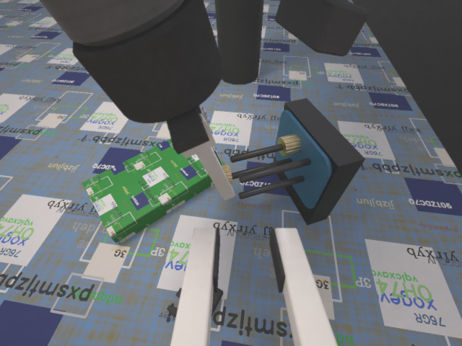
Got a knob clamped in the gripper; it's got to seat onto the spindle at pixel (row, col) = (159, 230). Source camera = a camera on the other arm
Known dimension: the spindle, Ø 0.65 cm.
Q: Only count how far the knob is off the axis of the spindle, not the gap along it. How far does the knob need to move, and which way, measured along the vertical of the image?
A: 12 mm toward the top

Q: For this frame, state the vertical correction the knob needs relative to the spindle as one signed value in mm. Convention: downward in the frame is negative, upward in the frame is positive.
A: +12 mm

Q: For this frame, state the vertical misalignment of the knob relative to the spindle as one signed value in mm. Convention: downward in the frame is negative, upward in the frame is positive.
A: -12 mm
